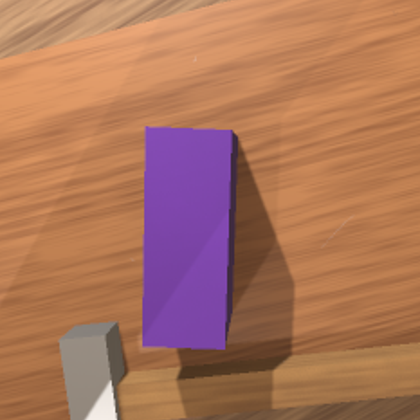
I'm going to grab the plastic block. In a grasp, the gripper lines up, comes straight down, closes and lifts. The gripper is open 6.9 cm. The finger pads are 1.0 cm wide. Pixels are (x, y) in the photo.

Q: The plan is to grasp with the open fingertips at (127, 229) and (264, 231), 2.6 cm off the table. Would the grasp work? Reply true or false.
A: true
